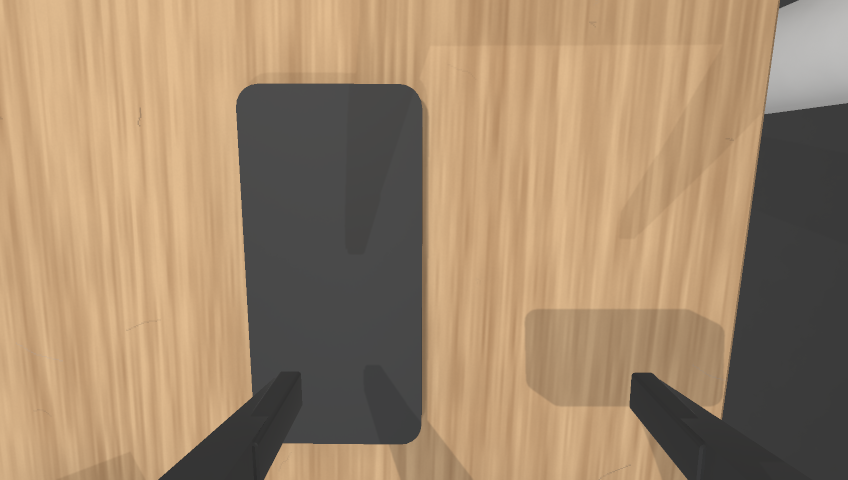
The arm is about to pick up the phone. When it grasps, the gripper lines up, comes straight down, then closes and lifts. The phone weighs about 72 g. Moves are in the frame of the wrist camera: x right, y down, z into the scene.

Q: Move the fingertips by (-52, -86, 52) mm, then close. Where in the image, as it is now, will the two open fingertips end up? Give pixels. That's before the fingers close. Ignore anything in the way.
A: (200, 125) and (438, 125)

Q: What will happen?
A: It's held firmly, and lifts cleanly.

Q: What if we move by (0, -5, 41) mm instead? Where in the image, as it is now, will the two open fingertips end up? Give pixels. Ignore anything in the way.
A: (330, 341) and (582, 342)

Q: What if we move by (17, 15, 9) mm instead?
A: (365, 428) and (673, 430)

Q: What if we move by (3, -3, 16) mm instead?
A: (323, 364) and (616, 365)

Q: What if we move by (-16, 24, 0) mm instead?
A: (244, 474) and (571, 476)
